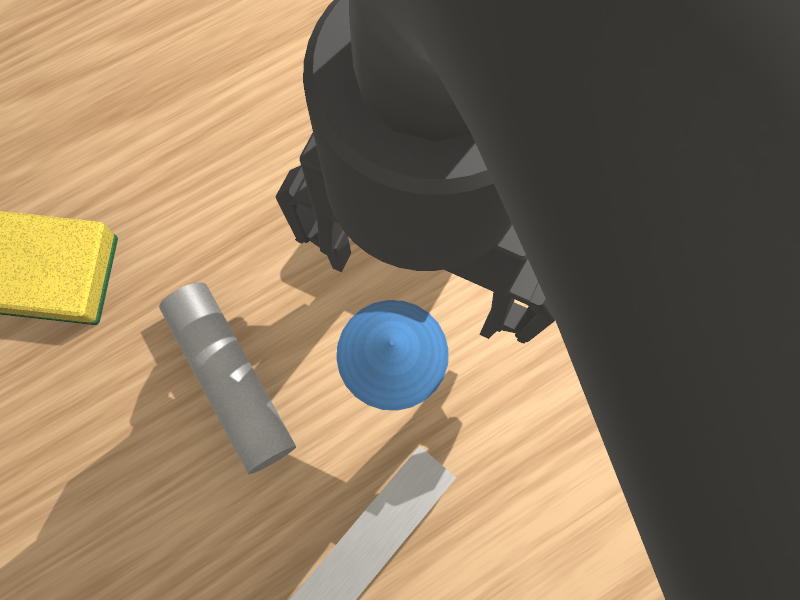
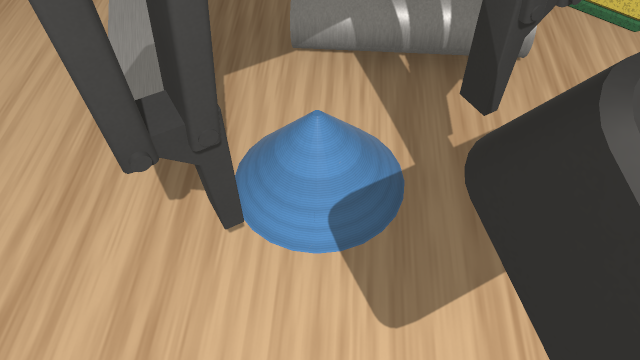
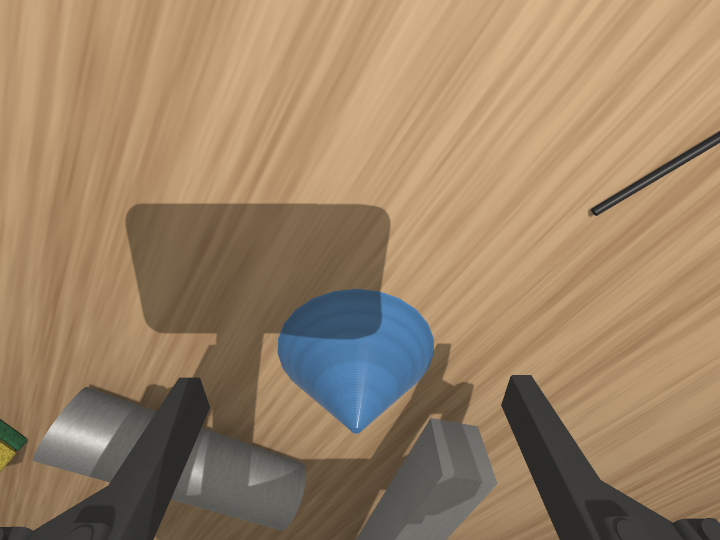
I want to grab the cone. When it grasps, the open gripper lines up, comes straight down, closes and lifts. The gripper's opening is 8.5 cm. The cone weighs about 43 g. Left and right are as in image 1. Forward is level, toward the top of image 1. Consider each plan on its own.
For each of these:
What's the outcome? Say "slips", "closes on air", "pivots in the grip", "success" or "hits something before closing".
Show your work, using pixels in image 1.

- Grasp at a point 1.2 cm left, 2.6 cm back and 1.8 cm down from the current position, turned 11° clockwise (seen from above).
Open fingertips: [333, 302] and [453, 387]
Their height above the table: 2.6 cm
Way in: clear.
The fingers overlap it by 1.1 cm from their tips.
They meet a corner or a slope.
That's too steep for friction to hold.
Answer: slips

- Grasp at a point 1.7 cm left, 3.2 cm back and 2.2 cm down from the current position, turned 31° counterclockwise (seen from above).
Open fingertips: [311, 364] and [457, 349]
Their height above the table: 2.3 cm
Way in: clear.
The fingers overlap it by 1.4 cm from their tips.
They meet a corner or a slope.
That's too steep for friction to hold.
Answer: slips
